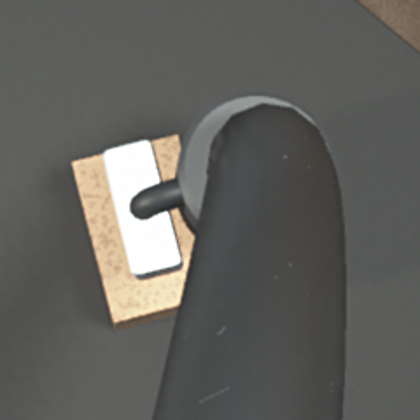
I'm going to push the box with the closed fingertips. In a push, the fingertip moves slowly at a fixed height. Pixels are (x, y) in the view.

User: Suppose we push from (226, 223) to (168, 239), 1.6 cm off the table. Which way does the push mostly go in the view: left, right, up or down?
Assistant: left

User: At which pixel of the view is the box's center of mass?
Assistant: (145, 237)

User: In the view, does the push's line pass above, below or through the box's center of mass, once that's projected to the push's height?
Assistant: Through it

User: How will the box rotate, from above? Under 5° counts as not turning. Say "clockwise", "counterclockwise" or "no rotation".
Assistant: no rotation
